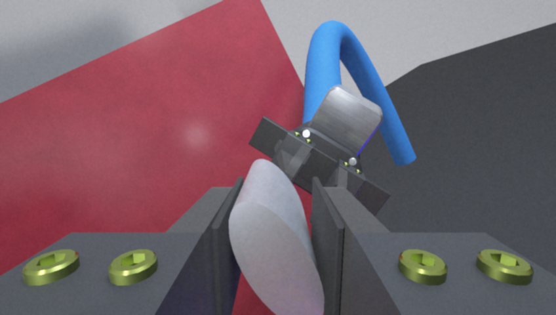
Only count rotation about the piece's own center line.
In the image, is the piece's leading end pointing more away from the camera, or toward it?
away

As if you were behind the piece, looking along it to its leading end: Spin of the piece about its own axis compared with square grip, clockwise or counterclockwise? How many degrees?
counterclockwise, 29 degrees
